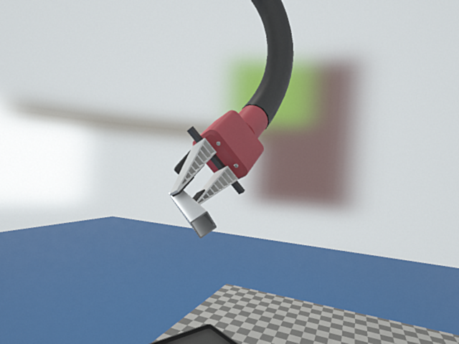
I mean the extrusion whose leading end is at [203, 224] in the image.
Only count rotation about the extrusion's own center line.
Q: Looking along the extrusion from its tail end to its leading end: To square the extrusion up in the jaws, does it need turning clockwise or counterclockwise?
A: Clockwise
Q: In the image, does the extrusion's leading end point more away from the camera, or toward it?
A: Toward
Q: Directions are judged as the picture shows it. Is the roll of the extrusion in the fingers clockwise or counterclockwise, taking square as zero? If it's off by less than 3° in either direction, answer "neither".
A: Clockwise
